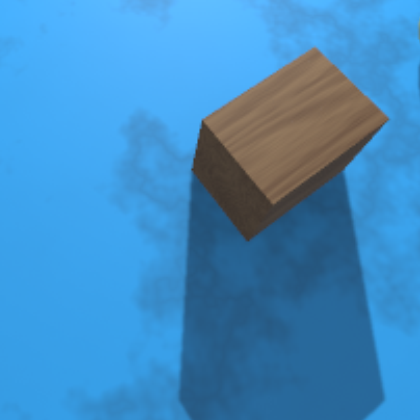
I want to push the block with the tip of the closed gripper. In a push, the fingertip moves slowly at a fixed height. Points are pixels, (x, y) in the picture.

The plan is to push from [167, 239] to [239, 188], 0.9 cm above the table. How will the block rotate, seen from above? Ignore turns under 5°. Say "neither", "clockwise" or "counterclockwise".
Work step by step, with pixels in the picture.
In the picture, it goes mostly right.
The center of mass is at [280, 147]. Projected to the push's height, it's at [271, 163].
The push's line passes through the center of mass.
Pushing right, through the center of mass, slides it with almost no turn.
Answer: neither
